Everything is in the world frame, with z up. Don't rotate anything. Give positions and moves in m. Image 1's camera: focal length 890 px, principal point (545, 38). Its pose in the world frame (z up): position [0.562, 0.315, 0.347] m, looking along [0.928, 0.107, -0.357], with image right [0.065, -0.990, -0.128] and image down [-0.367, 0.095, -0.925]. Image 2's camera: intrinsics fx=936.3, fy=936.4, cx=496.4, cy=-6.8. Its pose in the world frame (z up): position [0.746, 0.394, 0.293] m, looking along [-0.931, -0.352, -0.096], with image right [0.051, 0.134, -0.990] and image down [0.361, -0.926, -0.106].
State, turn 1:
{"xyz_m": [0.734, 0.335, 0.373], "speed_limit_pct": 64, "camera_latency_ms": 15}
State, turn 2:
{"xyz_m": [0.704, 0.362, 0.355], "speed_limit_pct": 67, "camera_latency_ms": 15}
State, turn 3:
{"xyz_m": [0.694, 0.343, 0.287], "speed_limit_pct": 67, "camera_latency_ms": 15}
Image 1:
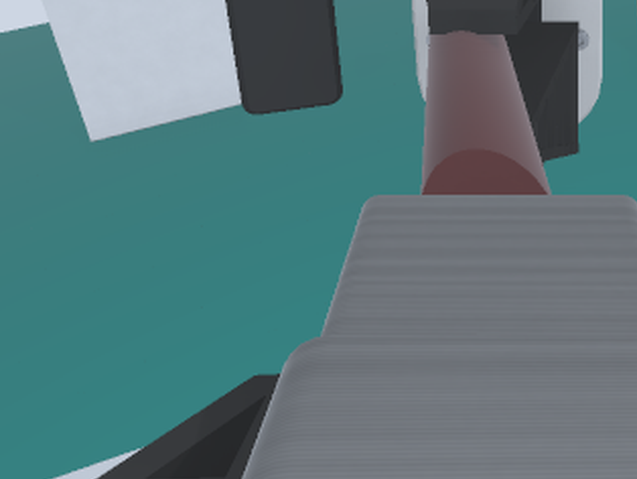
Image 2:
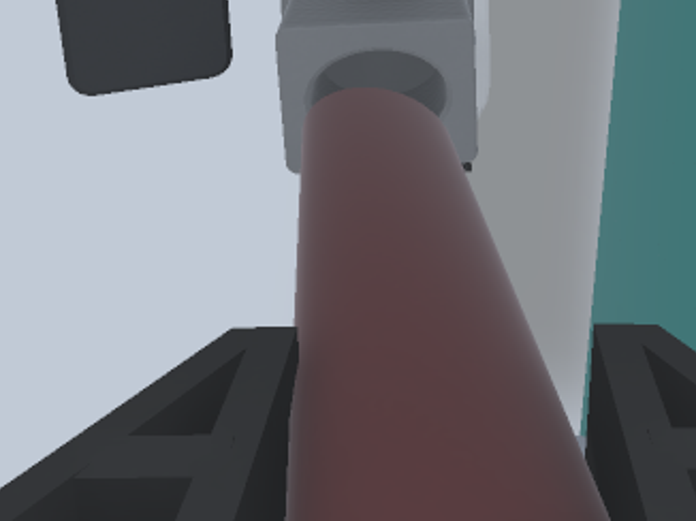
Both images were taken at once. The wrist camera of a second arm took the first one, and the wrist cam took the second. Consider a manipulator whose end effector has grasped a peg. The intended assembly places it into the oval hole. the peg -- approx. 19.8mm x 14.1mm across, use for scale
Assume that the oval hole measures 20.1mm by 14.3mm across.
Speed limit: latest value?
67%

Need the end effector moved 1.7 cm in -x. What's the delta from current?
[-0.017, 0.000, 0.000]
